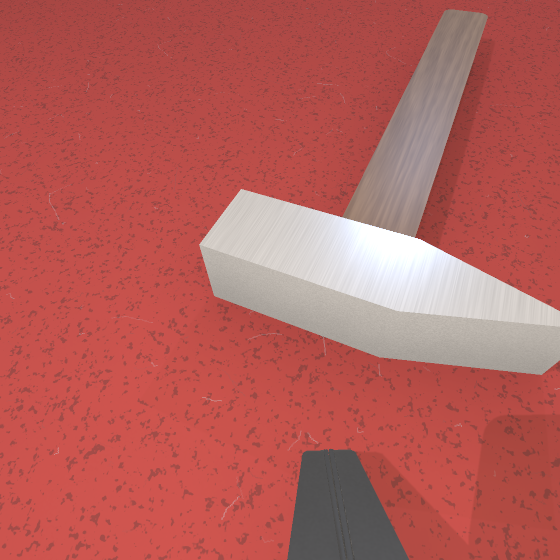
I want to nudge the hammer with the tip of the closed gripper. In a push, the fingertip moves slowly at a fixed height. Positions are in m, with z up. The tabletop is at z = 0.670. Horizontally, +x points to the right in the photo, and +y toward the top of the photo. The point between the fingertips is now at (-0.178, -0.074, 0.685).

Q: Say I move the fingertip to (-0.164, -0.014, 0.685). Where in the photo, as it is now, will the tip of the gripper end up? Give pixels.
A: (353, 276)

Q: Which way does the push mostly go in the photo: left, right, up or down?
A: up

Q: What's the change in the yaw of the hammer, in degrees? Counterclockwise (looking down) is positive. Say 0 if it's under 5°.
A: 0
